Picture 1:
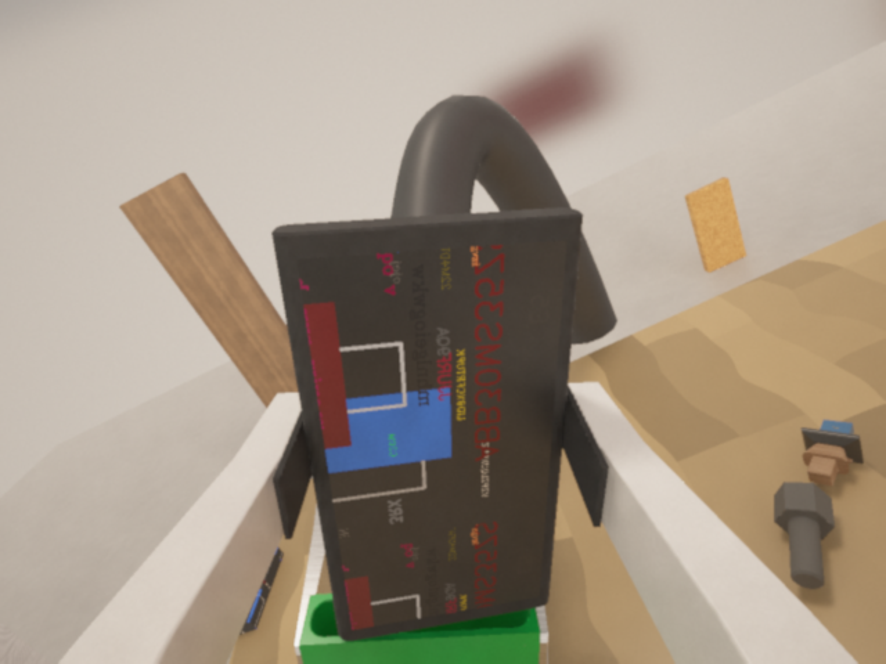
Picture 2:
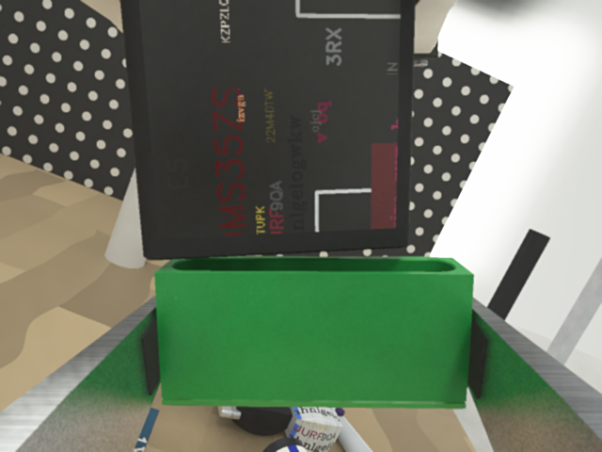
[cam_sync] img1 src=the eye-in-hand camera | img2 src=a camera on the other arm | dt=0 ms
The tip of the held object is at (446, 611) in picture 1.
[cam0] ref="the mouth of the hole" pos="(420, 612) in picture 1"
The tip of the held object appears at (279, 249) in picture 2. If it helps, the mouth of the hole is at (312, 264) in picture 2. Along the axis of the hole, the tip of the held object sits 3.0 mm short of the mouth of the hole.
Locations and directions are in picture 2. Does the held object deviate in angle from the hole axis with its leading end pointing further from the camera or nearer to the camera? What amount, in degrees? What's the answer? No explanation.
1.7° further
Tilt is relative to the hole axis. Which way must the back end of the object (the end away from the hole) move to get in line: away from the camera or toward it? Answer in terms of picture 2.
Away from the camera
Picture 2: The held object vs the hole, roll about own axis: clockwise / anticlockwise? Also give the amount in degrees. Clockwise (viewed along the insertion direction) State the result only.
8.5° anticlockwise
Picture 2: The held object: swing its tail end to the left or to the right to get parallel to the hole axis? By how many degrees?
1.0° right
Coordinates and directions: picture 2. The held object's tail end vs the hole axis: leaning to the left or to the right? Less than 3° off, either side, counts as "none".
none
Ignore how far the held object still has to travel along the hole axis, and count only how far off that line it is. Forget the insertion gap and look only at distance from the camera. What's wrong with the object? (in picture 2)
Too far from the camera.
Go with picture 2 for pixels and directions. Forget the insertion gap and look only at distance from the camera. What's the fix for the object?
Move it toward the camera.
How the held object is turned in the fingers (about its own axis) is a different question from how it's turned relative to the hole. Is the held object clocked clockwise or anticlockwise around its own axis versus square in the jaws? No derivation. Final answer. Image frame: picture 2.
Anticlockwise
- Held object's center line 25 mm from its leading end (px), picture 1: (443, 548)
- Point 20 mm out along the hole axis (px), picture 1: (415, 566)
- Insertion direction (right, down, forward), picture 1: [0.04, 0.90, 0.44]
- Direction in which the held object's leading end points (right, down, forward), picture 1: [0.03, 0.91, 0.41]
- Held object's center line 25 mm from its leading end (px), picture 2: (276, 142)
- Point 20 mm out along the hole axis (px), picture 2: (313, 178)
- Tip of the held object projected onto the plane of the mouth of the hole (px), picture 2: (280, 262)
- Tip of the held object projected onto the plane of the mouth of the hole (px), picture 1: (446, 617)
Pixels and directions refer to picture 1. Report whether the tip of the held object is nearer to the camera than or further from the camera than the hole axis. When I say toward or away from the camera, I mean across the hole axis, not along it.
Nearer
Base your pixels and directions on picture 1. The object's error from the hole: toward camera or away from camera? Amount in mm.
Toward camera, 2.5 mm.
